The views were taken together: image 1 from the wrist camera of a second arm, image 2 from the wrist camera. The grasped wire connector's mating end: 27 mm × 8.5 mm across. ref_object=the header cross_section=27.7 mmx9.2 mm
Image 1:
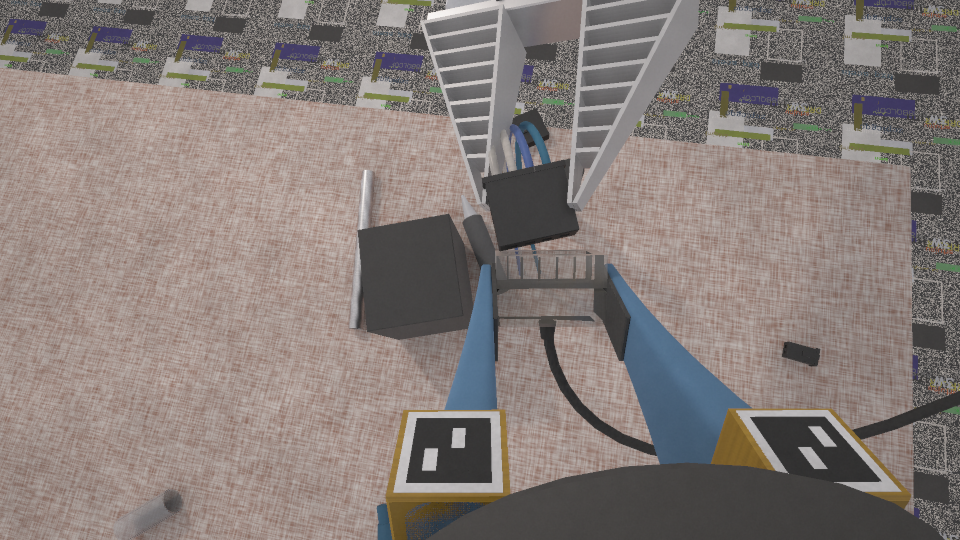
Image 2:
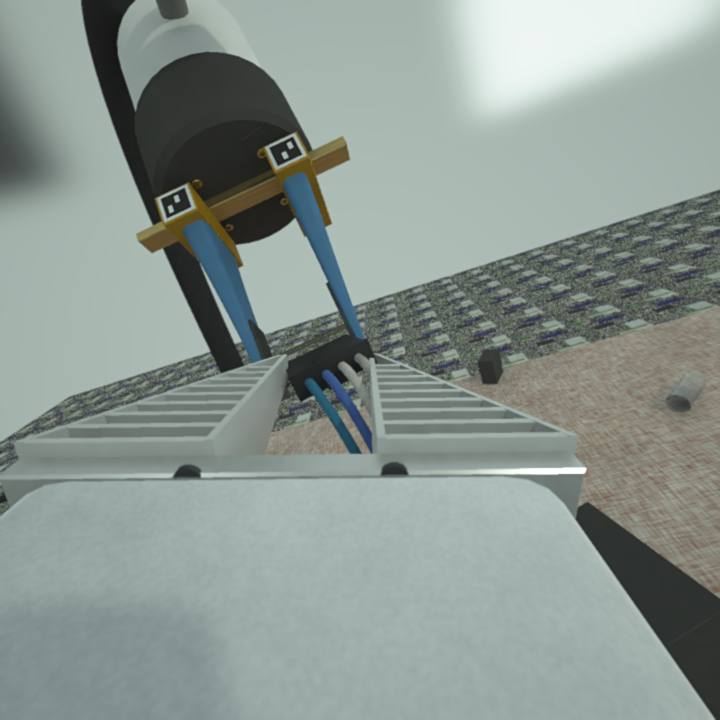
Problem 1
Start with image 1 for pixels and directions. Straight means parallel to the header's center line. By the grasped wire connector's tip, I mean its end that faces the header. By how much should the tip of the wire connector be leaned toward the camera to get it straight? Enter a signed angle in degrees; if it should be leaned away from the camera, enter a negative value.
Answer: -14.9°
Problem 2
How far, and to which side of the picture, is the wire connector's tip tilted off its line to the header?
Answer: 13.8° to the right
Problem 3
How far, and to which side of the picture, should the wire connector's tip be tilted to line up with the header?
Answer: 13.8° to the left
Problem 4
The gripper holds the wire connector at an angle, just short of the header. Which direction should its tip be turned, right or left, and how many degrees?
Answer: Left, 13.8 degrees
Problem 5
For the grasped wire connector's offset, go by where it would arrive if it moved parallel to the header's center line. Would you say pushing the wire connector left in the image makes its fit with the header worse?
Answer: Yes
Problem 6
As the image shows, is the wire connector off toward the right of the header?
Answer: No
